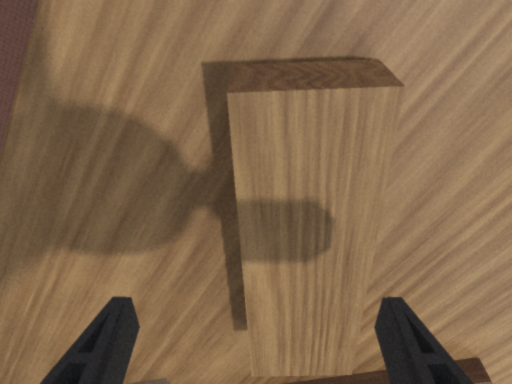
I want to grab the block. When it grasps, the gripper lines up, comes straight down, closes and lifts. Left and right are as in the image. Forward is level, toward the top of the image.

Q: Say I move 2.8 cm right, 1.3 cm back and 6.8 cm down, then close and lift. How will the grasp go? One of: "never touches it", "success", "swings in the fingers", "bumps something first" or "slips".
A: success

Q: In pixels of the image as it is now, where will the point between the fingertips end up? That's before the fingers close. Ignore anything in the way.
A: [311, 220]
